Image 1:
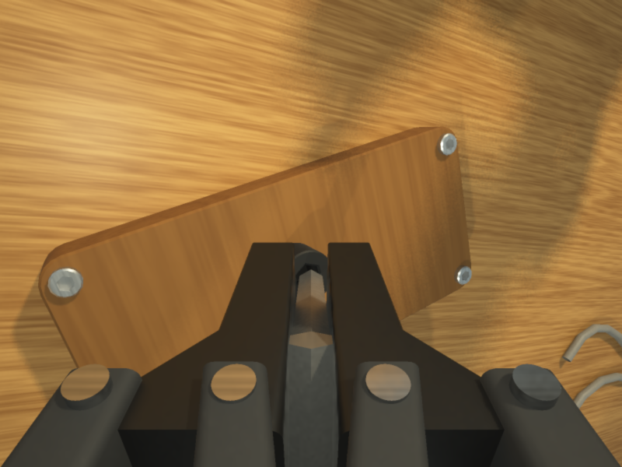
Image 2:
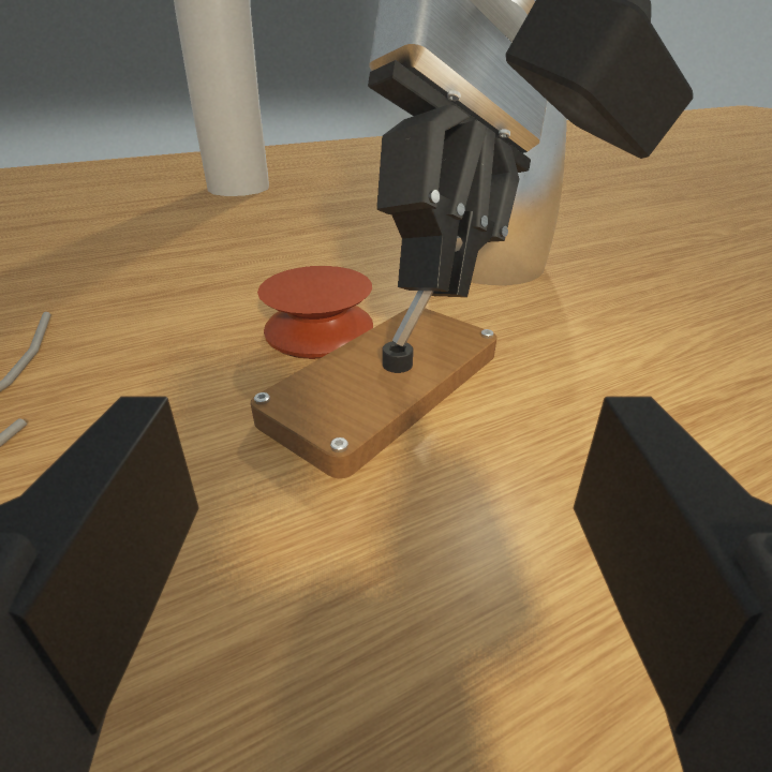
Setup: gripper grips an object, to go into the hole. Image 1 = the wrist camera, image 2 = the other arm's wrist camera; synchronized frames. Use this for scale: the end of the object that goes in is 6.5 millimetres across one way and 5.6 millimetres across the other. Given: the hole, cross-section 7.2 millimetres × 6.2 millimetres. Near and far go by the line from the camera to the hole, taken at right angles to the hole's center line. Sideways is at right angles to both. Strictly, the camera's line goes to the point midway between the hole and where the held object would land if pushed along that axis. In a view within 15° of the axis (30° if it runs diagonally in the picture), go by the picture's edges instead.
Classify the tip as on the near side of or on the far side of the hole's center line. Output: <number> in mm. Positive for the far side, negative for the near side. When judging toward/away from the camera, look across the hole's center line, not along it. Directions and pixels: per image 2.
+0.6
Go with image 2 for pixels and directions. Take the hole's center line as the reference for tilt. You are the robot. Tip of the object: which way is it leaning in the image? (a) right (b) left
b
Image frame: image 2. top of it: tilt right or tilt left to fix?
left
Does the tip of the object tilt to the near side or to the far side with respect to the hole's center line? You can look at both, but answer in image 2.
near side
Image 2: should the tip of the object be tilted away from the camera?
yes
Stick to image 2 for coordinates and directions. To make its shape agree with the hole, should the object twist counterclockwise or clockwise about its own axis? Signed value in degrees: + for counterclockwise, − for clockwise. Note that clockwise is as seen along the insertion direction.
+16
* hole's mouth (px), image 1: (308, 277)
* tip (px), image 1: (311, 282)
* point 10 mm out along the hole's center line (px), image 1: (328, 290)
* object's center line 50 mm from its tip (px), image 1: (311, 365)
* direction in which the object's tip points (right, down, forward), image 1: [0.00, -0.10, 0.99]
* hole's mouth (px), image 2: (397, 348)
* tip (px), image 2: (398, 343)
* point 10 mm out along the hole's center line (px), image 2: (398, 328)
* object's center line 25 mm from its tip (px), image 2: (424, 294)
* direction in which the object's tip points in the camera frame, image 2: [-0.44, 0.81, 0.38]
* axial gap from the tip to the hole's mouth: 2.3 mm
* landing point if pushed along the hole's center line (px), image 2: (398, 347)
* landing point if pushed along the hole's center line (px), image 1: (306, 279)
